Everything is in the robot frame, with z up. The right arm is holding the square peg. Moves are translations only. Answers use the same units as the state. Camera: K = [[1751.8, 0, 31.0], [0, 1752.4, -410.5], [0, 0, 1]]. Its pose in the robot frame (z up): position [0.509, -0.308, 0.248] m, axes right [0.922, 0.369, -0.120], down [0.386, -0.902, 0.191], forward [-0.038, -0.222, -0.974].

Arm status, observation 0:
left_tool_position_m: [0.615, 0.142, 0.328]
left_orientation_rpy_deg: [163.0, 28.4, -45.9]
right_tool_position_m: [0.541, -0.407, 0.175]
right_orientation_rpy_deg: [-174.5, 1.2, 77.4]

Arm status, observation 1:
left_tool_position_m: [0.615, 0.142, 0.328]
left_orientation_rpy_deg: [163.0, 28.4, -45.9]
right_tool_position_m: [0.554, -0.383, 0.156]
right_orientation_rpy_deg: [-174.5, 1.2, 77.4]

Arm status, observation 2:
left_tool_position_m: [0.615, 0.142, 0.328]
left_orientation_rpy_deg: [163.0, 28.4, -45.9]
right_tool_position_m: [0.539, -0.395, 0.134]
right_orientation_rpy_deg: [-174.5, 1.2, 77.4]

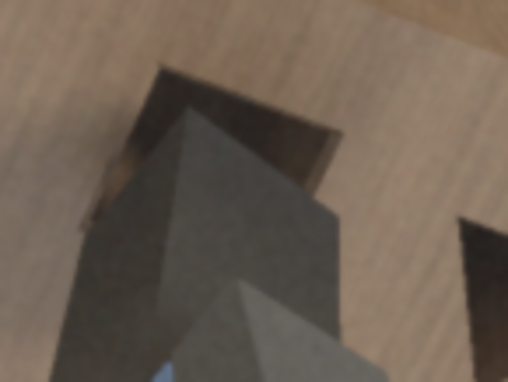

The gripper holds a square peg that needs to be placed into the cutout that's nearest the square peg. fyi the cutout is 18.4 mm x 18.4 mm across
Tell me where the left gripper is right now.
[0.615, 0.142, 0.328]

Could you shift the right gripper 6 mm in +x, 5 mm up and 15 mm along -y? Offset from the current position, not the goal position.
[0.006, -0.015, 0.005]

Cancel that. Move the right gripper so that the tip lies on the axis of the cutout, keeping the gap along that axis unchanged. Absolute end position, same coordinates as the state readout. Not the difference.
[0.539, -0.394, 0.134]
